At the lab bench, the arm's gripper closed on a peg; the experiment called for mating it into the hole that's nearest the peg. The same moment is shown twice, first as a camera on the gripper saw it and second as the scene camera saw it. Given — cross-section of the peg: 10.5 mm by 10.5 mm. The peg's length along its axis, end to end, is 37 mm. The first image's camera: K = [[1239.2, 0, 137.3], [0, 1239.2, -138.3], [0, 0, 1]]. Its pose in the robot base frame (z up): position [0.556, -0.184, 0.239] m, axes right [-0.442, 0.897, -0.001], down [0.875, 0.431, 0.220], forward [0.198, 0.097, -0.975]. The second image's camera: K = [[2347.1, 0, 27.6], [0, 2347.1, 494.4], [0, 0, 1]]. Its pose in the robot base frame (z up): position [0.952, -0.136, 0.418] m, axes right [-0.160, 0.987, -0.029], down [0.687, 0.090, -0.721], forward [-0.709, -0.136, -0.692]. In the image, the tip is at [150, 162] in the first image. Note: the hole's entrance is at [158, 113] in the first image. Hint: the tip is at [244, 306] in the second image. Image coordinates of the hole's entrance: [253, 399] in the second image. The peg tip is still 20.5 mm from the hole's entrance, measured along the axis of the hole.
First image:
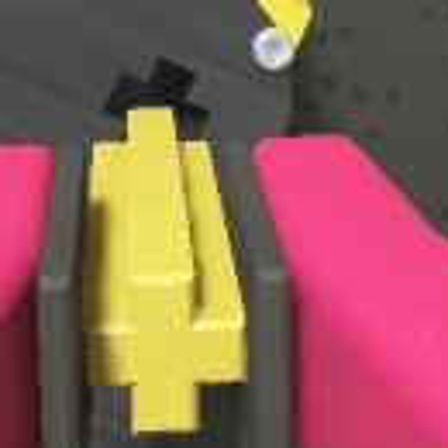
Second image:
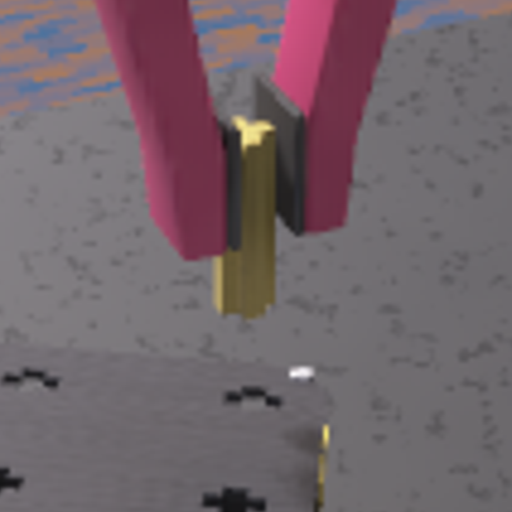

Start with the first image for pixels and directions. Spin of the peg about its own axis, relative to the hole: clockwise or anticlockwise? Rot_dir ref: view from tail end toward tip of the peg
anticlockwise

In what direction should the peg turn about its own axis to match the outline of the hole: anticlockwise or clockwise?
clockwise
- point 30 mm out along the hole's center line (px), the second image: [263, 256]

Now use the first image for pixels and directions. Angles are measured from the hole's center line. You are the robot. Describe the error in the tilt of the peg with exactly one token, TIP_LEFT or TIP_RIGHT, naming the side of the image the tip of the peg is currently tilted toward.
TIP_RIGHT

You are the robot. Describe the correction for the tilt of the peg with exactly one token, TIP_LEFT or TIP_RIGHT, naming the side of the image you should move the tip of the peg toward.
TIP_LEFT
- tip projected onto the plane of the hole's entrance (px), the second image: [238, 403]
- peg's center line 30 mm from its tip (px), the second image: [244, 166]

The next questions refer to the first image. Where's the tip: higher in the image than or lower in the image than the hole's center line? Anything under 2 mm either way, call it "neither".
neither

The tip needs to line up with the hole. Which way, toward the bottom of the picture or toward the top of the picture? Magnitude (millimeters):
up, 1.2 mm

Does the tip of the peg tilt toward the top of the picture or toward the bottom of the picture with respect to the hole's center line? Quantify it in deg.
up, 7°

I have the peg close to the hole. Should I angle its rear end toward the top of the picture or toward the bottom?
Top
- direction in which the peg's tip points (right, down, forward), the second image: [0.06, 0.80, 0.59]
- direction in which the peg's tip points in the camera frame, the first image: [-0.01, -0.09, 1.00]
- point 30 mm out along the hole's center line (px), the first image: [207, 169]
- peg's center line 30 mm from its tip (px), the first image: [160, 305]

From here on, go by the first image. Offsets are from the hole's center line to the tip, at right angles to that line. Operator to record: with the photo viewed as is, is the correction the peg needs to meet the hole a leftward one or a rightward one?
Rightward
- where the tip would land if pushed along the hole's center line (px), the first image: [125, 125]

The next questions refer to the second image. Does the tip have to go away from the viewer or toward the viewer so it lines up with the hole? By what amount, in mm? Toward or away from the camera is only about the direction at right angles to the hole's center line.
away, 2.5 mm

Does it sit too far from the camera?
No.

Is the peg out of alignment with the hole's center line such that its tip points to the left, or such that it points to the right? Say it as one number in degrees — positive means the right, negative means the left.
3

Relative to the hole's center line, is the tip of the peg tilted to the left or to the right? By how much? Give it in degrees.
right, 3°
